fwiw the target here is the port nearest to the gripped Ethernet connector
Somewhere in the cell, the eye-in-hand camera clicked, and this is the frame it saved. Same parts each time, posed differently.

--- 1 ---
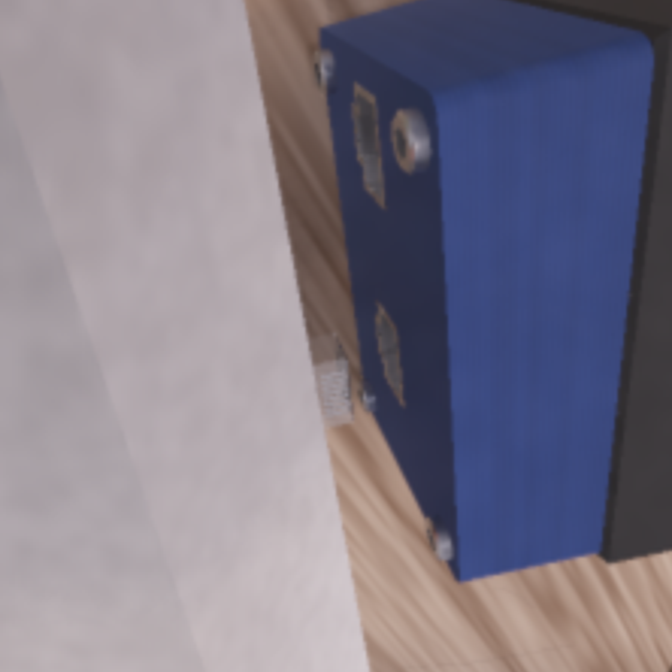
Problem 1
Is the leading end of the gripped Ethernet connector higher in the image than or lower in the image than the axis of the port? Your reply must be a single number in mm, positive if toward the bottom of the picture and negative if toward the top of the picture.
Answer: +1.8

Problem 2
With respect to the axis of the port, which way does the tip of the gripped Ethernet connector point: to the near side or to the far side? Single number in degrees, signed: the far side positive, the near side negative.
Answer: +0.7

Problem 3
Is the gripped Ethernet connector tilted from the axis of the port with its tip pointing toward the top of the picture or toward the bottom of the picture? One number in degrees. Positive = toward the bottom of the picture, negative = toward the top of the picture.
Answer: +0.9

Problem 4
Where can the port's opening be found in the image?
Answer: (390, 354)

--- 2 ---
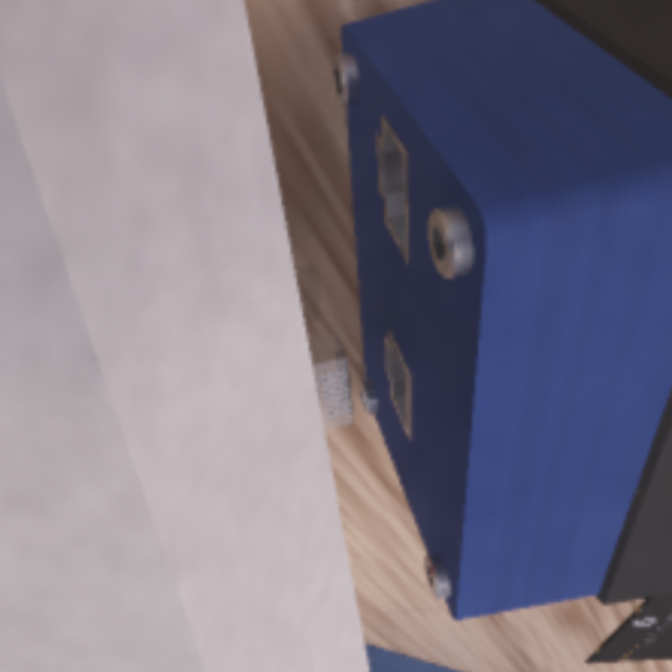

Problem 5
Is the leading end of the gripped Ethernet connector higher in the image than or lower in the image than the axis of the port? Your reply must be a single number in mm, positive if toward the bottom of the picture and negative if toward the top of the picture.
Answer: -2.7

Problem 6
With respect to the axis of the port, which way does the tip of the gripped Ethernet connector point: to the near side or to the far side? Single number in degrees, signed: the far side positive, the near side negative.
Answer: +2.4

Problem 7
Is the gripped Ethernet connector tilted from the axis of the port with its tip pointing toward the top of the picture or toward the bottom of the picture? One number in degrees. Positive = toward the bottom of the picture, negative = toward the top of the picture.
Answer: 0.0

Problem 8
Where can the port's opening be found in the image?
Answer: (399, 385)

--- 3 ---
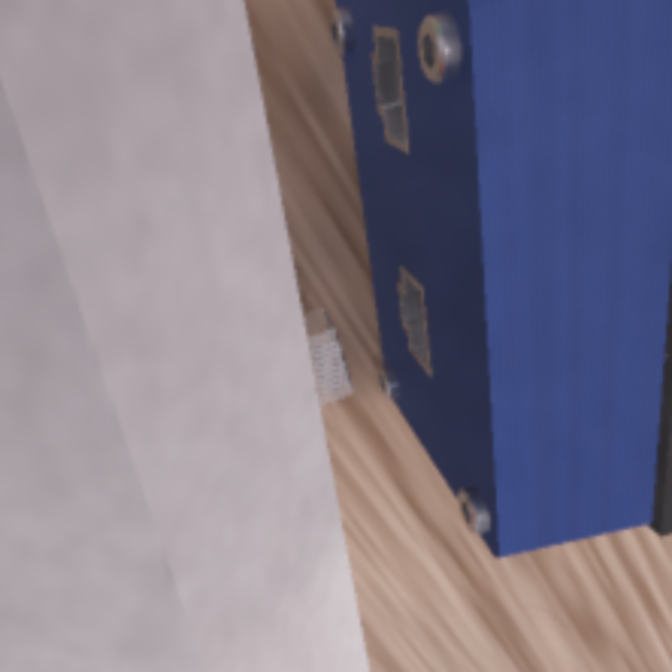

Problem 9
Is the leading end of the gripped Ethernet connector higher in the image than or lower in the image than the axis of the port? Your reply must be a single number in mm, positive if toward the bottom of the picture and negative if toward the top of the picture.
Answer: +1.4

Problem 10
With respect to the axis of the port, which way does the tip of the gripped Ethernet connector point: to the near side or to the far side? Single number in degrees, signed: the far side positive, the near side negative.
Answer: -1.5

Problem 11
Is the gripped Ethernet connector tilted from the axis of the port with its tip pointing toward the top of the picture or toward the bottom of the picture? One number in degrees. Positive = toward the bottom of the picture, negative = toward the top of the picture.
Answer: -6.6

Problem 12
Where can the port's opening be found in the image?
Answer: (415, 320)
